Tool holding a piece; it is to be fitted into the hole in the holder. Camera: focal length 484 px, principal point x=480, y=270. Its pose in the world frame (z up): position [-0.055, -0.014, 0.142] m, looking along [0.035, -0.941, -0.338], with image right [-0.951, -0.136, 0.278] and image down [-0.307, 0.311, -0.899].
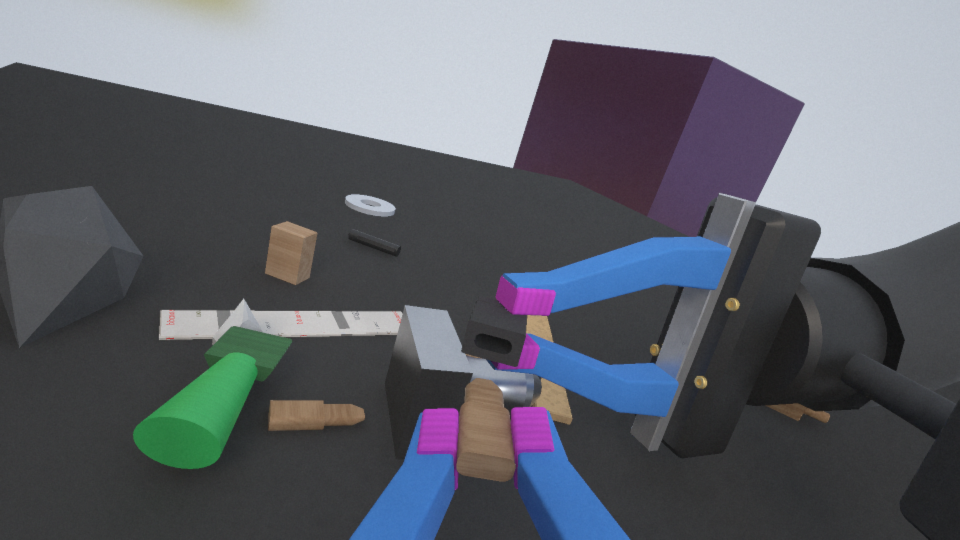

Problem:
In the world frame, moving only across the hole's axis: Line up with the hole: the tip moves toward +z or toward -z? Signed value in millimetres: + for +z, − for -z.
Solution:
12.7

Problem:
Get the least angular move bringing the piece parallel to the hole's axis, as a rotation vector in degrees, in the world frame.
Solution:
[0, 0, -8]

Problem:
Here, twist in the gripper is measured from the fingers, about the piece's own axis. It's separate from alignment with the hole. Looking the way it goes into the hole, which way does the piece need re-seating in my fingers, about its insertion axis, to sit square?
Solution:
Counterclockwise

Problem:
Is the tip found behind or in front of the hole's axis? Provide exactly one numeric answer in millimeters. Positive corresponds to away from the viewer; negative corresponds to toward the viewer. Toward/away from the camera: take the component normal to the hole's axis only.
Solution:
12.7

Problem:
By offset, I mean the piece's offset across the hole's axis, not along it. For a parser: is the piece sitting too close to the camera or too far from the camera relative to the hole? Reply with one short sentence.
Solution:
It is too far from the camera.

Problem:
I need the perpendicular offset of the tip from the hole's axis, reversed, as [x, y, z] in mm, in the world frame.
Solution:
[1.0, -0.7, 12.7]

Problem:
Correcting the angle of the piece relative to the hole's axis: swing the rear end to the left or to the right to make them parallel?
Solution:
Left

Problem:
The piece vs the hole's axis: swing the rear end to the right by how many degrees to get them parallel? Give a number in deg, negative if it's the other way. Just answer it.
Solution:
-8

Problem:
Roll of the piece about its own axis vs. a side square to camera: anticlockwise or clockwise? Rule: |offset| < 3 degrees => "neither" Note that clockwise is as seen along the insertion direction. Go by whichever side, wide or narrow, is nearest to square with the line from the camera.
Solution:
Clockwise

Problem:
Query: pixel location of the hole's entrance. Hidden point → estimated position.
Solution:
x=493, y=343

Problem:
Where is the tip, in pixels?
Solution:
x=483, y=382

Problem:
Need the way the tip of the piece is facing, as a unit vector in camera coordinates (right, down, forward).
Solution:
[-0.01, -0.30, 0.95]

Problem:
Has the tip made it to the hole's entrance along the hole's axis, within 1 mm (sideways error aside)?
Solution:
Yes

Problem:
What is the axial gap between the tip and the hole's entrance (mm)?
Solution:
0.5

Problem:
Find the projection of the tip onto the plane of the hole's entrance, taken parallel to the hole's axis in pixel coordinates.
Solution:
x=483, y=381

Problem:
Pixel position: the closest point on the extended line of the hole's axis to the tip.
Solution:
x=492, y=344
